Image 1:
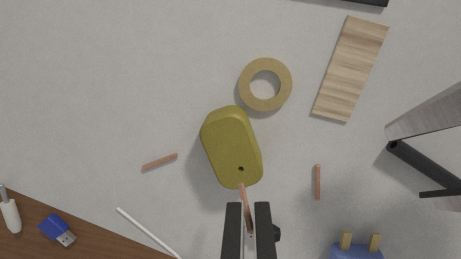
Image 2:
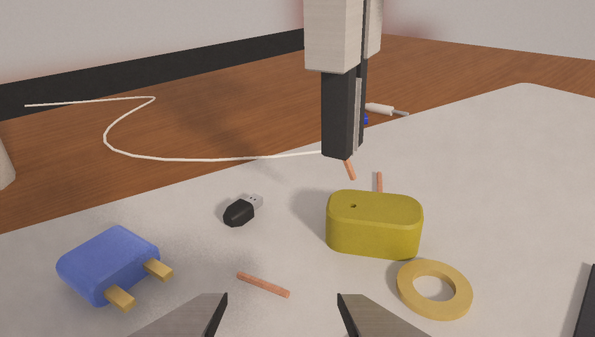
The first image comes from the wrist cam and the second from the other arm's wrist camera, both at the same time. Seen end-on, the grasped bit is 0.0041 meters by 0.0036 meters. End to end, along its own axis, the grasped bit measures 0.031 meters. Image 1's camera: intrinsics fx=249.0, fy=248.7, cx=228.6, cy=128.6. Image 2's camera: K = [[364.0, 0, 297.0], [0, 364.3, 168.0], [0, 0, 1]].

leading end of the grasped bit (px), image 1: [240, 184]
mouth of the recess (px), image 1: [240, 169]
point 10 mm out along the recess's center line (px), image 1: [240, 176]
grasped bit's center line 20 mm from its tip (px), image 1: [247, 213]
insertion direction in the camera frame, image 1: [0.07, -0.34, 0.94]
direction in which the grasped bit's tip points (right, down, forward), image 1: [-0.13, -0.61, 0.78]
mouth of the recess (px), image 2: [352, 205]
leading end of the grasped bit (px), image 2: [353, 178]
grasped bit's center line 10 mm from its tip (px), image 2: [347, 163]
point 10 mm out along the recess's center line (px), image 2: [353, 190]
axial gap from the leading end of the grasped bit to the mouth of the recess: 18 mm
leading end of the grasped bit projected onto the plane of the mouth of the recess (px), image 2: [351, 205]
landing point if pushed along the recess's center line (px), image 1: [241, 169]

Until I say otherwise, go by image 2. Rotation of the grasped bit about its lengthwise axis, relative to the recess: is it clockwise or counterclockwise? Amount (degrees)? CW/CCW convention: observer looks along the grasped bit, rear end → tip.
Can't tell exactly from this view: probably between 30° clockwise and 8° counterclockwise. I'd look again from closer, or from another side.

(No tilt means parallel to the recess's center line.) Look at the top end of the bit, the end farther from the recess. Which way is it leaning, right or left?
Left
